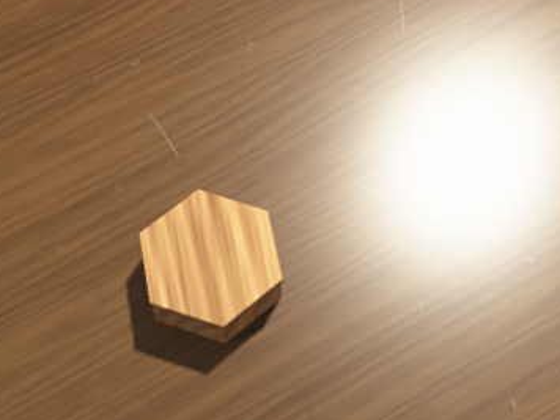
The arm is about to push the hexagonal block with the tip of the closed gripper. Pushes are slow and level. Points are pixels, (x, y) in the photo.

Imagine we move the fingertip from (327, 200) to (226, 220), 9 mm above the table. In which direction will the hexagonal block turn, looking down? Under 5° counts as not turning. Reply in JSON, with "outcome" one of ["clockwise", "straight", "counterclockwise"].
{"outcome": "counterclockwise"}
